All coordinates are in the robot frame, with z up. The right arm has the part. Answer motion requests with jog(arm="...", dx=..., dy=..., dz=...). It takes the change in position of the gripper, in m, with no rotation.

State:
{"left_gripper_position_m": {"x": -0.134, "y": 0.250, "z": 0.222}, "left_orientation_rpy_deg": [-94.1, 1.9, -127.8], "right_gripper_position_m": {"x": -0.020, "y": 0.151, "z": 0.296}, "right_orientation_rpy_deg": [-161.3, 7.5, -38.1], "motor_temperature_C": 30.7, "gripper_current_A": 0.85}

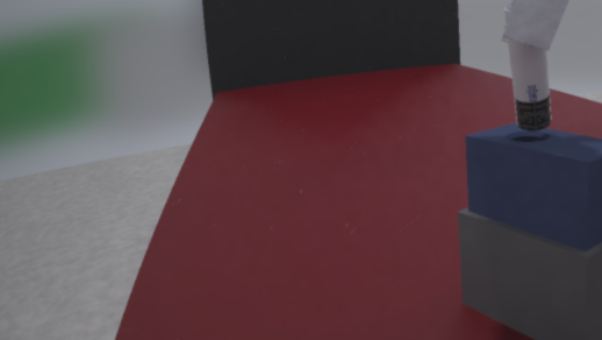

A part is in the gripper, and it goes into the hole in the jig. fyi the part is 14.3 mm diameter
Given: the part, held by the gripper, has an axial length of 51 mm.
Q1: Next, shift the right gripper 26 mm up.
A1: jog(arm="right", dx=0.000, dy=0.000, dz=0.026)
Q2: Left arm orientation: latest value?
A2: [-94.1, 1.9, -127.8]
